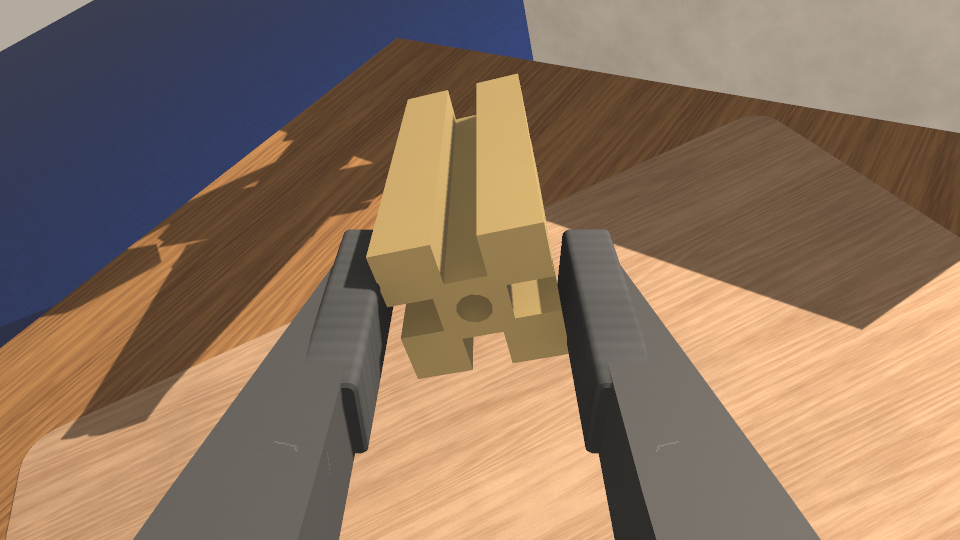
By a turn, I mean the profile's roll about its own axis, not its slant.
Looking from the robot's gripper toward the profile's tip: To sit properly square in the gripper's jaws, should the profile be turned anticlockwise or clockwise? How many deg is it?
Clockwise, 13 degrees

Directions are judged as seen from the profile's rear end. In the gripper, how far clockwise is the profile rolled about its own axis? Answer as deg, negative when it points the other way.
-13

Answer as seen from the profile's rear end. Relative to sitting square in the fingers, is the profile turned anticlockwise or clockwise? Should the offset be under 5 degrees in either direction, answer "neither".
Anticlockwise

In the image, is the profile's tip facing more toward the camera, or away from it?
Away

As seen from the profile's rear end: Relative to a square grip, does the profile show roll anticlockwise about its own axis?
Yes
